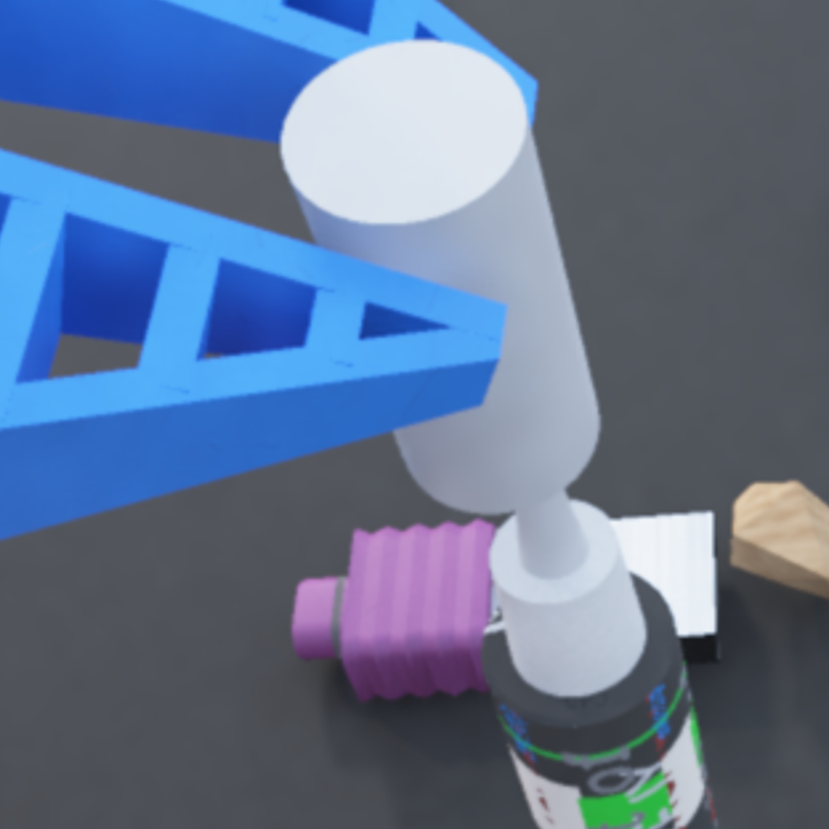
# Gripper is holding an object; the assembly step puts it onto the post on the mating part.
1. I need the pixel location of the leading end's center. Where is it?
(501, 431)
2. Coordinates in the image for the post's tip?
(536, 485)
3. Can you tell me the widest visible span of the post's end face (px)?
45
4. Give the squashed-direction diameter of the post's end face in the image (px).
34
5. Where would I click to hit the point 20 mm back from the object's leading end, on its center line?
(457, 294)
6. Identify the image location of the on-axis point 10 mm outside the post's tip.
(516, 415)
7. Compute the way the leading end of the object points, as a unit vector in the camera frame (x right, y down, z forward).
[0.00, 0.53, 0.85]
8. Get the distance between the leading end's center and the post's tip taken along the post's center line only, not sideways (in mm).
9
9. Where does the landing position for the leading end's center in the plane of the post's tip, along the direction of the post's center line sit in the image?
(519, 495)
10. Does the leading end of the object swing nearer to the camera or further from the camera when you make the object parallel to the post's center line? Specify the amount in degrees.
6° nearer
